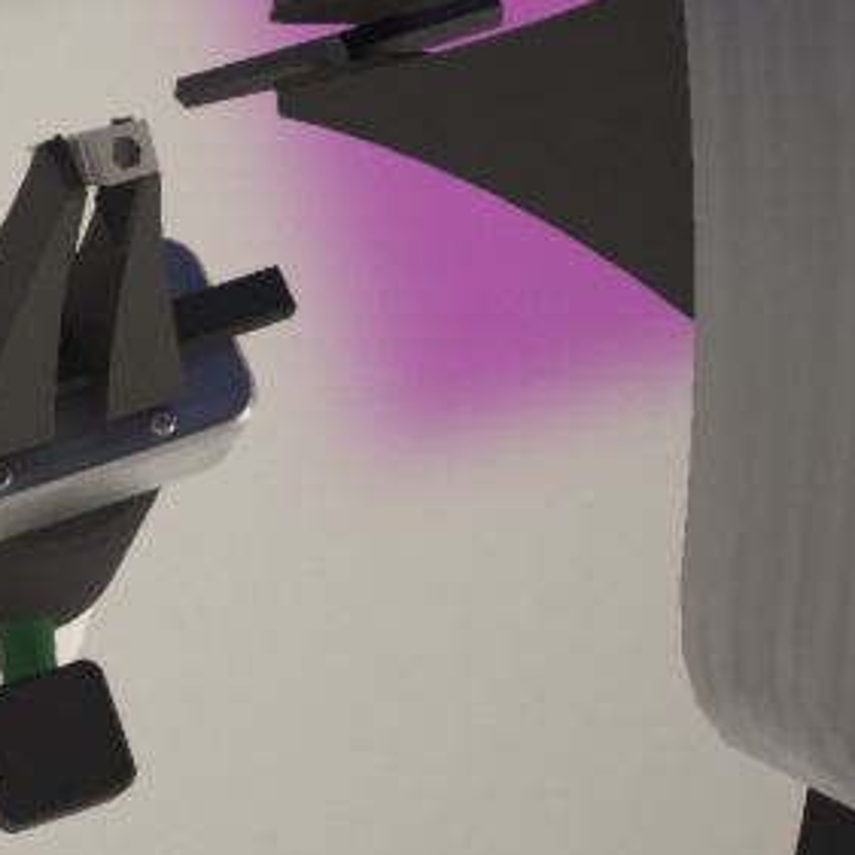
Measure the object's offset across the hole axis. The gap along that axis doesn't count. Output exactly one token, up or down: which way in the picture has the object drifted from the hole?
up
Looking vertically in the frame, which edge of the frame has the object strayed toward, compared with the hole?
The top edge
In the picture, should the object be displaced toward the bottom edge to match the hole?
Yes
